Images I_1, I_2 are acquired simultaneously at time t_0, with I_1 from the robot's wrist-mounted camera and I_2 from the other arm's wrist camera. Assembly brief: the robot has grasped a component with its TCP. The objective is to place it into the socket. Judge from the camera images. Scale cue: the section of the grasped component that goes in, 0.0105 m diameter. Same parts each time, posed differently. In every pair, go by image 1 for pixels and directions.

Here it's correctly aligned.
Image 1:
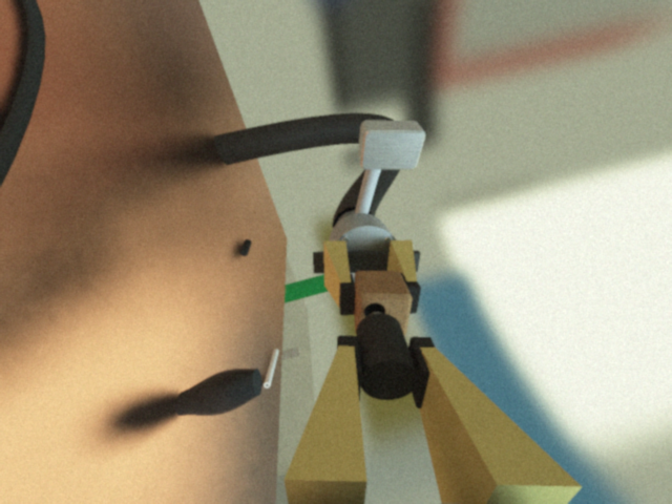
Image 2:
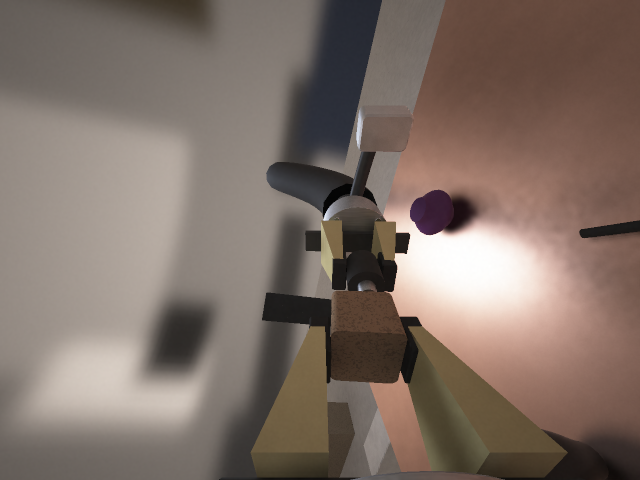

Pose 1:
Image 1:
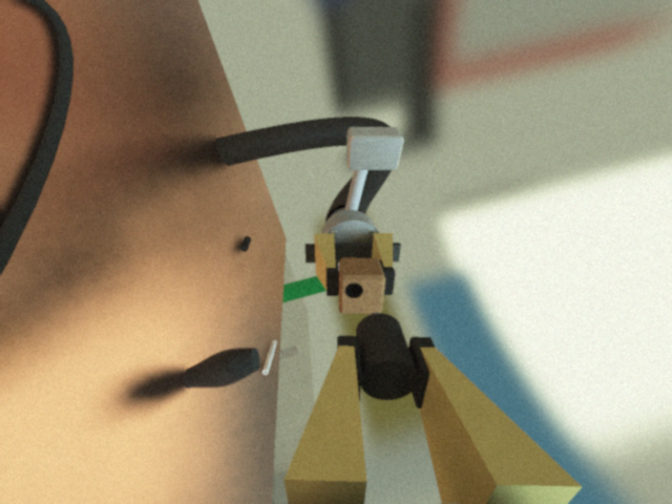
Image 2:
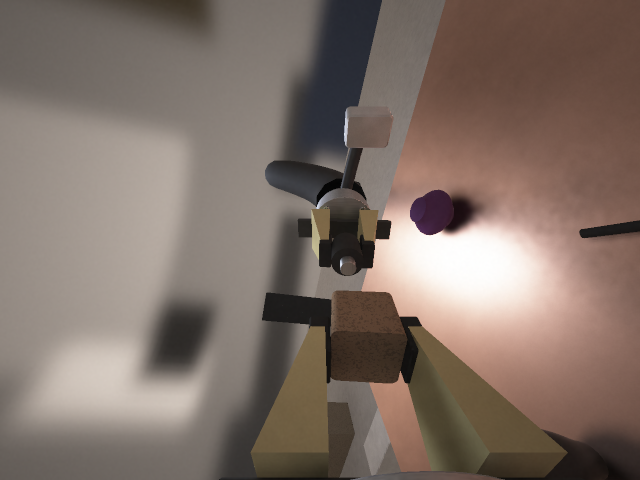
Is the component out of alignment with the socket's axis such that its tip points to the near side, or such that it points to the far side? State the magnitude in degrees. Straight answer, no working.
0.0°
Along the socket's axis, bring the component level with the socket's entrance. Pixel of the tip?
(369, 287)

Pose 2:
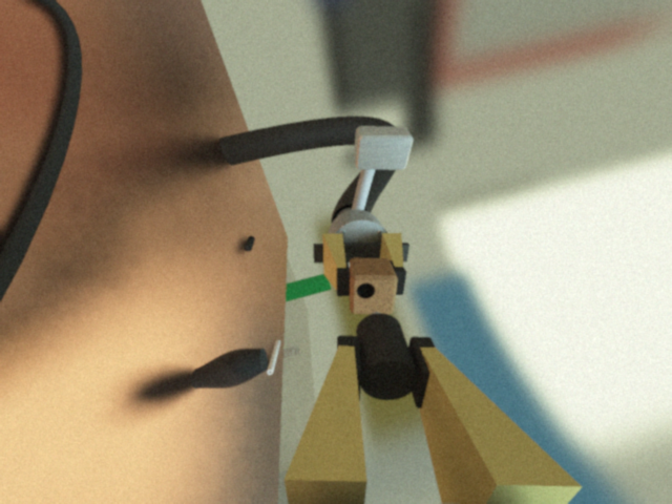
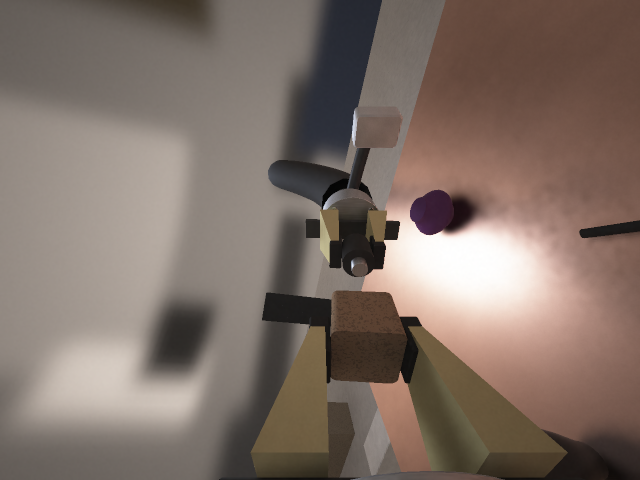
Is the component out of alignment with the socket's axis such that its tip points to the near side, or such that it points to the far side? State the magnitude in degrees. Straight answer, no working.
0.0°
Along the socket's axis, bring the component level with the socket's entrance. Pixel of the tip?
(369, 288)
